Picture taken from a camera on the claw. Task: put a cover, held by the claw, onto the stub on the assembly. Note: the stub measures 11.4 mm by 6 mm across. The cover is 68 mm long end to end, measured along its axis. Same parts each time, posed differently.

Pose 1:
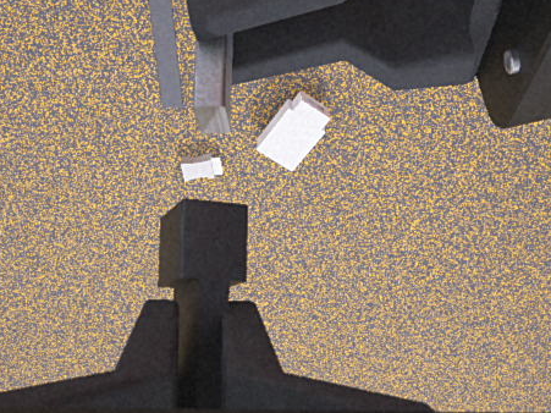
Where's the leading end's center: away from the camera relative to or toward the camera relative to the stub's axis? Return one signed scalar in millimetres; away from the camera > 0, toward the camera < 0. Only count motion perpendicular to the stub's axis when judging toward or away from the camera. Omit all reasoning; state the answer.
1.4

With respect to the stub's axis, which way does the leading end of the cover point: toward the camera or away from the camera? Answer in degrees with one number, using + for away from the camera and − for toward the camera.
-5

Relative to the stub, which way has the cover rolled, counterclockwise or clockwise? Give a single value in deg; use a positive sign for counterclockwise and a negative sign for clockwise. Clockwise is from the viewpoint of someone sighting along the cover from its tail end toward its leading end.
-25

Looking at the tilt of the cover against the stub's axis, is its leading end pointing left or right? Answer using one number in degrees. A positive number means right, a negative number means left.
0
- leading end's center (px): (202,211)
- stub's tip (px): (212,120)
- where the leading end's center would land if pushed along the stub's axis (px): (205,123)
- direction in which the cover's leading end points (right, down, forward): [0.02, -0.99, 0.15]

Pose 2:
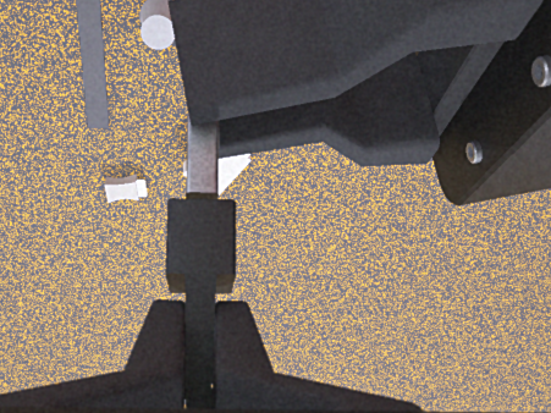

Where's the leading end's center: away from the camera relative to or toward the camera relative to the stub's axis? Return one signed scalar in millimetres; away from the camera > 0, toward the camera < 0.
0.0

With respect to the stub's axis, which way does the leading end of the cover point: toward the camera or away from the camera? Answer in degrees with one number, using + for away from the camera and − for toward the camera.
0

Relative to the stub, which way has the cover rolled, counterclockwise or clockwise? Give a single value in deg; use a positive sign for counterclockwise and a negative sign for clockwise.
0

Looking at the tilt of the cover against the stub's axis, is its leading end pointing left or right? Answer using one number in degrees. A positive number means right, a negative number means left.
0
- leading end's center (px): (201,213)
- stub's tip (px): (201,202)
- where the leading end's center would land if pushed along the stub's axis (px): (201,202)
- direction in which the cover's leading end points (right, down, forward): [0.01, -0.97, 0.25]

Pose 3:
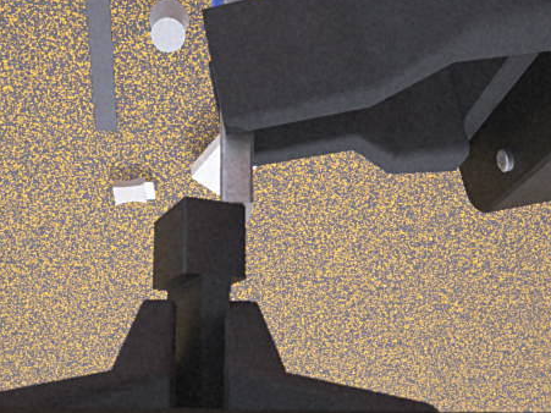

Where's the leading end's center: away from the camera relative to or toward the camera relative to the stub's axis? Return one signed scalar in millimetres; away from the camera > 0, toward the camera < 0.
-0.2

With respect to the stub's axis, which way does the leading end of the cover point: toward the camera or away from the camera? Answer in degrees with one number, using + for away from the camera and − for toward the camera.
-1

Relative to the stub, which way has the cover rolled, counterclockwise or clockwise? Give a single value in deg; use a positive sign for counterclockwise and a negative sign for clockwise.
-22

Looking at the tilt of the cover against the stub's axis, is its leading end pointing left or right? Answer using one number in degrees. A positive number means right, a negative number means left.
-1
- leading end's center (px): (197,213)
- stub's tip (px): (235,212)
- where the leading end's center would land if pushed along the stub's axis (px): (197,211)
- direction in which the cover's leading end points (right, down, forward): [0.00, -0.97, 0.24]

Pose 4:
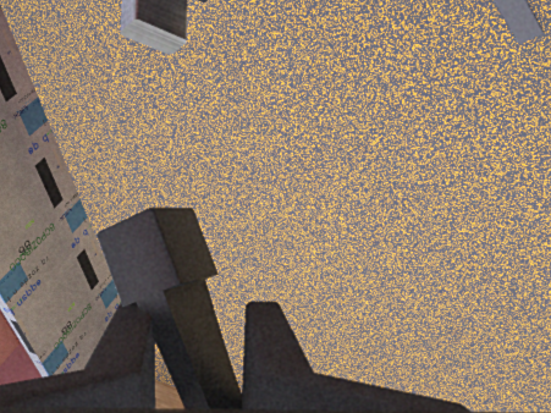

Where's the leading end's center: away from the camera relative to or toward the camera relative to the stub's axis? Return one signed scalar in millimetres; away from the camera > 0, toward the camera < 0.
7.6

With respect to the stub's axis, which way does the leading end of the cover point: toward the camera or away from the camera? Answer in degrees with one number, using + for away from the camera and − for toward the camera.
-7

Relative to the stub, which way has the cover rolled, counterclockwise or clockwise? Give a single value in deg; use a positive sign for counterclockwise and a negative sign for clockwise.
-28

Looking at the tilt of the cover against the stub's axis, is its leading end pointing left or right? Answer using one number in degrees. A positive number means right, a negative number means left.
-22
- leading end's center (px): (146,219)
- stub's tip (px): (153,37)
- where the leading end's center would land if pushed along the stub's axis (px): (152,60)
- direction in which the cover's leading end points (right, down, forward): [-0.36, -0.93, 0.08]

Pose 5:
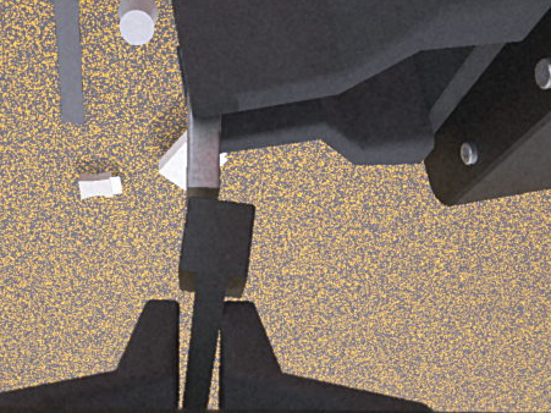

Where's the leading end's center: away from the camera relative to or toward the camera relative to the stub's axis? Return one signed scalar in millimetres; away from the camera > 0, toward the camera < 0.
2.7

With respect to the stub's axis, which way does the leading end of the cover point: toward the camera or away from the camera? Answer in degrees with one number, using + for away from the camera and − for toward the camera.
1

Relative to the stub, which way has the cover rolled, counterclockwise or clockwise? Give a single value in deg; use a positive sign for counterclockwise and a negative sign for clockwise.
3

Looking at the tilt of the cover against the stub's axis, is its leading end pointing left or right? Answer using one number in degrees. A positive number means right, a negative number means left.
7
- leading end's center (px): (220,215)
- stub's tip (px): (202,197)
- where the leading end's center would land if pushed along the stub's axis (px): (220,202)
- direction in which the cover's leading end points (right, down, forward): [0.13, -0.96, 0.27]
